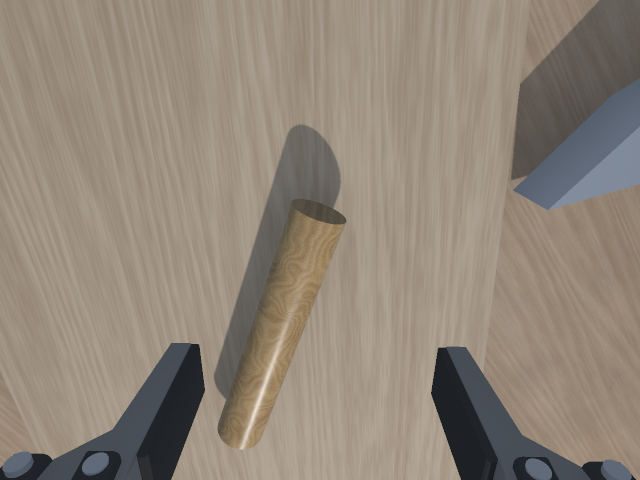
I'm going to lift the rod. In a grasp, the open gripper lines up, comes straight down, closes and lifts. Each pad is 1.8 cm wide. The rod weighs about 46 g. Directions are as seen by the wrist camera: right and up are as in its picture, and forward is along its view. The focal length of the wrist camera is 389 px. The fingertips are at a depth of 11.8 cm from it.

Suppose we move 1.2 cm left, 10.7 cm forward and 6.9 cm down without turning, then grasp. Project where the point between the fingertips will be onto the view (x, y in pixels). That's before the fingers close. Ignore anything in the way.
(298, 427)

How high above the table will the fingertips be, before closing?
1.4 cm

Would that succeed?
No.

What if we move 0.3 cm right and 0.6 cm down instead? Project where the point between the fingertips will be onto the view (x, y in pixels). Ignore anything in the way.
(328, 387)

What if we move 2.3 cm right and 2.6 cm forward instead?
(379, 345)

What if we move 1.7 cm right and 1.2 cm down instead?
(373, 407)

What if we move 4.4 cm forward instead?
(318, 334)

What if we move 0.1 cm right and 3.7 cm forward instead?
(322, 337)

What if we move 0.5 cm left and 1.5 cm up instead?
(302, 320)

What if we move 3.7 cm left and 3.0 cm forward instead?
(222, 342)

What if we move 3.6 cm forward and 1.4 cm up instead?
(318, 303)
